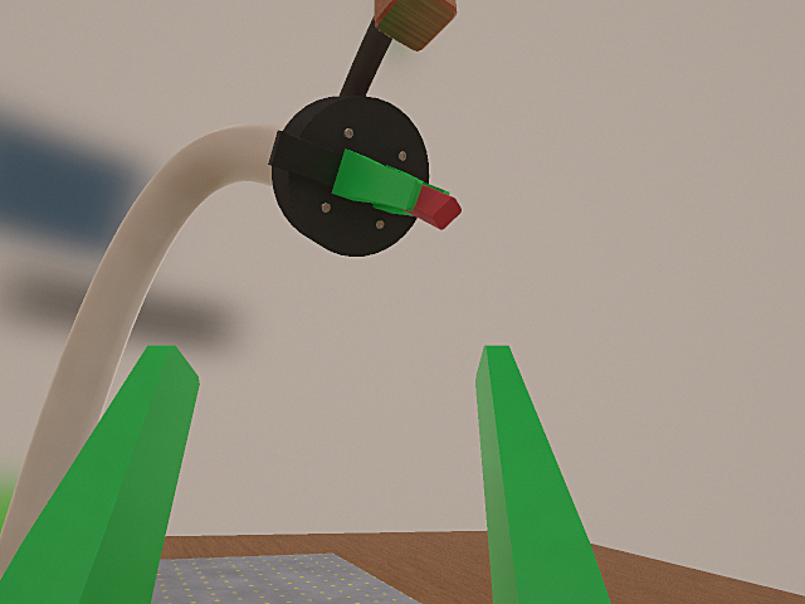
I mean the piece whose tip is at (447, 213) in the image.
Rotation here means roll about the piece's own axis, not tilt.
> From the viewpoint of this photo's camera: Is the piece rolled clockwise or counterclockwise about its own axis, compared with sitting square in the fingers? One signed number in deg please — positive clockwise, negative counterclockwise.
30.5
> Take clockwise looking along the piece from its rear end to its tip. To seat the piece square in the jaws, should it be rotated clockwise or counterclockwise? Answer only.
clockwise
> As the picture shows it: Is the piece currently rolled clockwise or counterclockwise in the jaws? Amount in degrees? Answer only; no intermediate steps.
30.5 degrees clockwise
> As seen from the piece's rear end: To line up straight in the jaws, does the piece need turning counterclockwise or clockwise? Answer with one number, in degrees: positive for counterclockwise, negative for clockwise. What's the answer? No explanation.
-30.5
